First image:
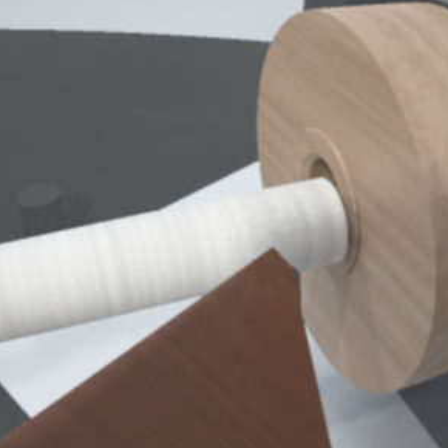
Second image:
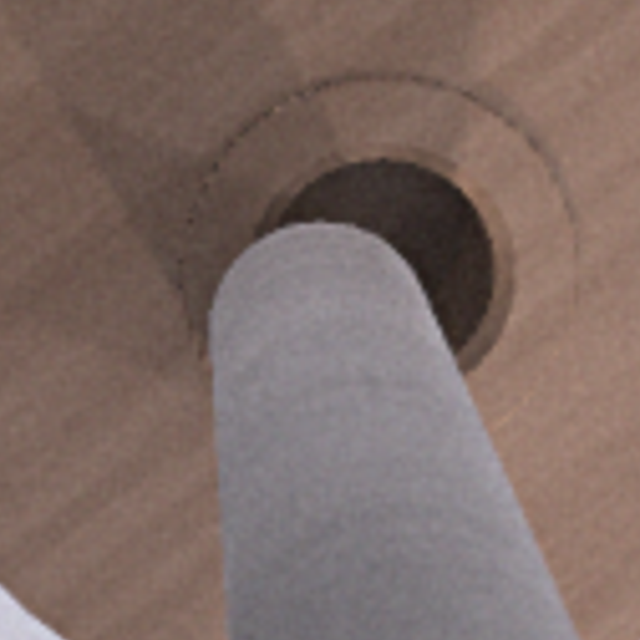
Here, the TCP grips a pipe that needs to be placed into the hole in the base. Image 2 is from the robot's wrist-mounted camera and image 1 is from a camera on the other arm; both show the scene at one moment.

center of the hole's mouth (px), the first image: (320, 203)
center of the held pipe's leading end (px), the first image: (328, 220)
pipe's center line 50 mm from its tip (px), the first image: (129, 264)
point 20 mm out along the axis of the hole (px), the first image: (247, 219)
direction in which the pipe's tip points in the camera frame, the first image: [0.92, -0.20, 0.34]
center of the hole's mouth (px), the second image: (382, 277)
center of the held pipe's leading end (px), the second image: (319, 328)
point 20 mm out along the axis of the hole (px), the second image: (403, 332)
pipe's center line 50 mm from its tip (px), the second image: (363, 508)
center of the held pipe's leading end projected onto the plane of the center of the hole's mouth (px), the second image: (318, 324)
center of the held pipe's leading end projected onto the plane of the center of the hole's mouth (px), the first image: (333, 218)
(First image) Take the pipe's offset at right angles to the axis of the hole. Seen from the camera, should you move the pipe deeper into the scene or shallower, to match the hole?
Deeper
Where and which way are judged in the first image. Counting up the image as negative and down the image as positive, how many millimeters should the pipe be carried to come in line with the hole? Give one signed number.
-5 mm
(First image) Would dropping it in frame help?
No
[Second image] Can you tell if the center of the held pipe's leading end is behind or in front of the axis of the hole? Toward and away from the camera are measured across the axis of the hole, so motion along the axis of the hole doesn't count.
behind
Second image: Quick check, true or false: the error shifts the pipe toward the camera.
False
